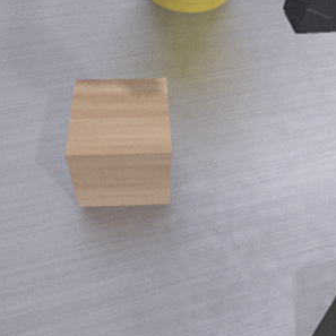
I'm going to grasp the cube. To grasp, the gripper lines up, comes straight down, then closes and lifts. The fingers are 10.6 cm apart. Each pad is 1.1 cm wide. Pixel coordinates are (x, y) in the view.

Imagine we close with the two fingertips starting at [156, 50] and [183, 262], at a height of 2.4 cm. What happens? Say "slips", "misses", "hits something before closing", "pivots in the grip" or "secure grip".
secure grip
